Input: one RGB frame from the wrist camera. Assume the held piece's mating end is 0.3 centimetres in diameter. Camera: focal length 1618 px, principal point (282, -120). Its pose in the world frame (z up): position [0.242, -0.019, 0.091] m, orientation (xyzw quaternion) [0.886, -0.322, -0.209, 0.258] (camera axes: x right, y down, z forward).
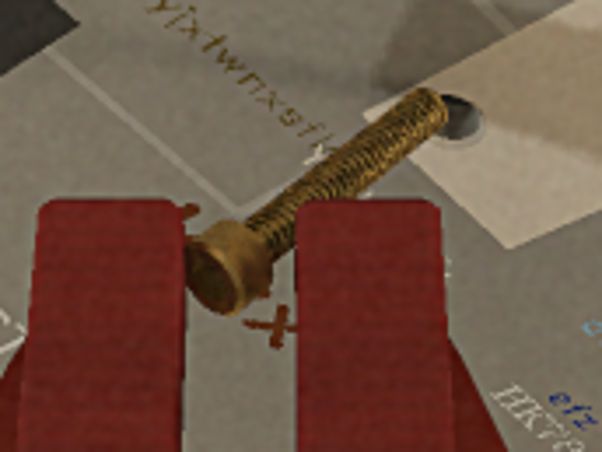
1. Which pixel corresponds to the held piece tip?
(429, 107)
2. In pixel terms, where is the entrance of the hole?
(449, 122)
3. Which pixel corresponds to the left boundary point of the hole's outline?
(418, 116)
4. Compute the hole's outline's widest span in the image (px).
63
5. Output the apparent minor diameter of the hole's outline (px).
44
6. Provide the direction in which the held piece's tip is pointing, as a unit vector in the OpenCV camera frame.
[0.63, -0.35, 0.69]
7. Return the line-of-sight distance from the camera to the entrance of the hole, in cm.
10.6 cm
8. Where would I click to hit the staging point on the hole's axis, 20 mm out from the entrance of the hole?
(404, 381)
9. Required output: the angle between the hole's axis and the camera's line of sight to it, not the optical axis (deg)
45.6
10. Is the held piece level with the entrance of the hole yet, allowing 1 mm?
yes
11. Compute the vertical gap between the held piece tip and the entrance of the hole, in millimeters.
0.8
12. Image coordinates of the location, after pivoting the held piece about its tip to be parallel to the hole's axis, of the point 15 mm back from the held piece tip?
(394, 294)
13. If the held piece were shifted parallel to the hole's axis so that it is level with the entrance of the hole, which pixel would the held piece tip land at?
(431, 98)
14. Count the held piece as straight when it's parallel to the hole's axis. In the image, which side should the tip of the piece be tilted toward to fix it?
Left
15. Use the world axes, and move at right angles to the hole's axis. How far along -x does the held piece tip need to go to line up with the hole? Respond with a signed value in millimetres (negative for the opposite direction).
0.4
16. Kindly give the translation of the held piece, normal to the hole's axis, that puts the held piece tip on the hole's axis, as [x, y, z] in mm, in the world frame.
[-0.4, -2.2, 0.0]
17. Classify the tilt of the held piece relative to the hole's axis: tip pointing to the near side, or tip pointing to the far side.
far side
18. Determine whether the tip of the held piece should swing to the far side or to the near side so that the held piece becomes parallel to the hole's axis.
near side
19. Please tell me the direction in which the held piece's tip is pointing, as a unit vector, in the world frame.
[0.24, -0.42, -0.88]
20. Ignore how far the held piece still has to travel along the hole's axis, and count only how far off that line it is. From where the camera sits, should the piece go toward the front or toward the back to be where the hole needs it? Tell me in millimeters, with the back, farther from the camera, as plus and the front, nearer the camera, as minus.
+1.8 mm
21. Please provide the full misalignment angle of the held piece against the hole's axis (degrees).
28.8
